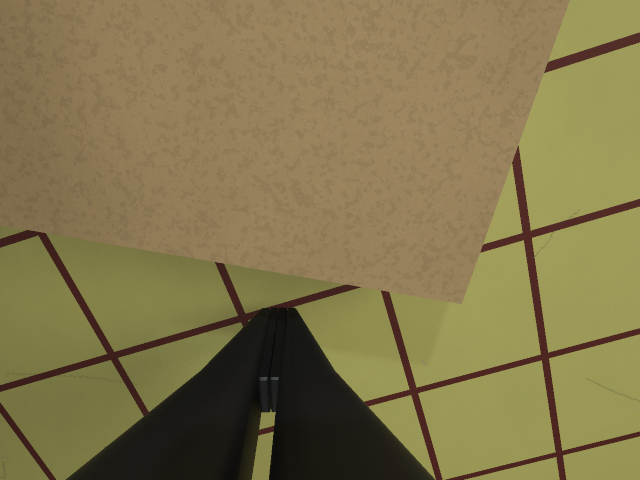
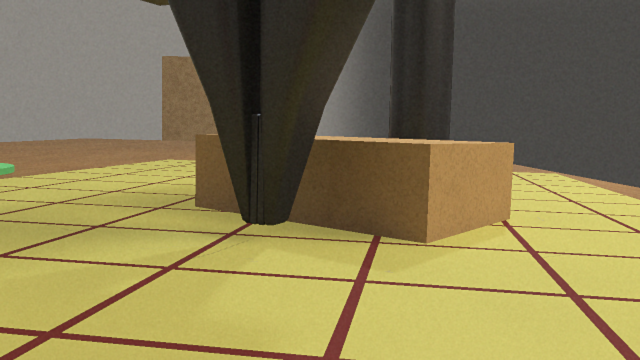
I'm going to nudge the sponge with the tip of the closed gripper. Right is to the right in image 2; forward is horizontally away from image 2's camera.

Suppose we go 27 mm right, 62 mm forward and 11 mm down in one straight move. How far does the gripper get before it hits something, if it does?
About 18 mm
